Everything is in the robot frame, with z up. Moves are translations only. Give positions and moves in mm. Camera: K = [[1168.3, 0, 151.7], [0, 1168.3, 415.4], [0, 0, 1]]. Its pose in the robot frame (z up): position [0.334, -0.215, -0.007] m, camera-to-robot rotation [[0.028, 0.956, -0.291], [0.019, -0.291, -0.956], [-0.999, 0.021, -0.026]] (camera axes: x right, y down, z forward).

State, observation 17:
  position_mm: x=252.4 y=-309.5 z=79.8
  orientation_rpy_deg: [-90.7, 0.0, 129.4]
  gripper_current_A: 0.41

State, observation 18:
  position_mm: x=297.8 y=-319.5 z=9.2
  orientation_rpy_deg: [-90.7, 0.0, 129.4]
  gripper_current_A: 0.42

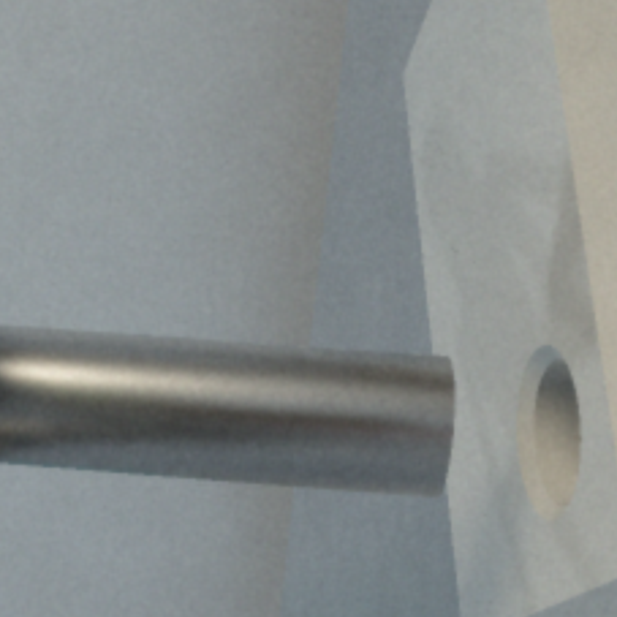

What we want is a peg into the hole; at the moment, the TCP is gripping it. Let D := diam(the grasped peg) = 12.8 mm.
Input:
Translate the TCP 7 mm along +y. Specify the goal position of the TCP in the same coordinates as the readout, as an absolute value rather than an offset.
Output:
x=297.8 y=-312.5 z=9.2
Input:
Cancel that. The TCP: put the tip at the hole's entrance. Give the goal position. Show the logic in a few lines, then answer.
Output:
Now at x=297.8 y=-319.5 z=9.2
Move by x=0.6 y=-0.4 z=-9.6
x: 297.8 + 0.6 = 298.4
y: -319.5 - 0.4 = -319.9
z: 9.2 - 9.6 = -0.4
=> x=298.4 y=-319.9 z=-0.4
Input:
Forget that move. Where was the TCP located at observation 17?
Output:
x=252.4 y=-309.5 z=79.8
